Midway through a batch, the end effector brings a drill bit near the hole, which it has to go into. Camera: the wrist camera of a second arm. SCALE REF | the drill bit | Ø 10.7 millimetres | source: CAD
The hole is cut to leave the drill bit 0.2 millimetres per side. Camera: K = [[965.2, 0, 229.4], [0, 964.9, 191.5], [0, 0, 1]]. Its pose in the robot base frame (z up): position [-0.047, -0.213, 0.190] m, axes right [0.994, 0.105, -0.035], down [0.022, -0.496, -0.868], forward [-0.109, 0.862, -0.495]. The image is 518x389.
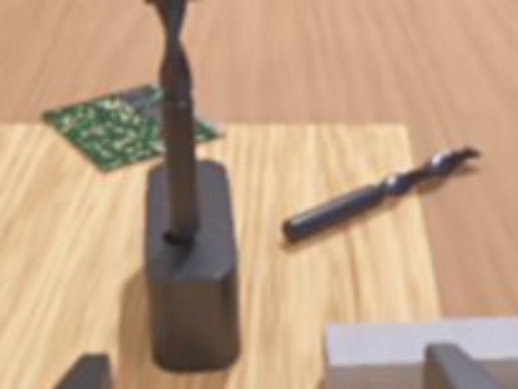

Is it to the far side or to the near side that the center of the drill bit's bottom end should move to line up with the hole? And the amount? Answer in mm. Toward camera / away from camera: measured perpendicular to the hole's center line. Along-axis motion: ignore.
1.4 mm to the far side
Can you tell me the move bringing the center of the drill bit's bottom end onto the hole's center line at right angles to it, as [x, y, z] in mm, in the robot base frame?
[-2.7, 0.9, 0.0]
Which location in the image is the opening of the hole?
[178, 236]
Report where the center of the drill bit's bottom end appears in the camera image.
[185, 230]
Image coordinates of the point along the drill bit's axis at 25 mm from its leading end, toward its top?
[180, 163]
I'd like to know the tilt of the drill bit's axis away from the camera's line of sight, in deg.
58.2
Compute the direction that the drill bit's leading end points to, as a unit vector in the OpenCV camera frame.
[0.04, 0.87, 0.50]
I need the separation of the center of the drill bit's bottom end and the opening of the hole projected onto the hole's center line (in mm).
3.1
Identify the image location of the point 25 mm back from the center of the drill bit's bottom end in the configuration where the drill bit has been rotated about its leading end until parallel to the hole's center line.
[180, 163]
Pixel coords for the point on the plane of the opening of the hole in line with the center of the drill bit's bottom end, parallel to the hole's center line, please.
[186, 238]
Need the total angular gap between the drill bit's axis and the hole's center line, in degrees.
0.0
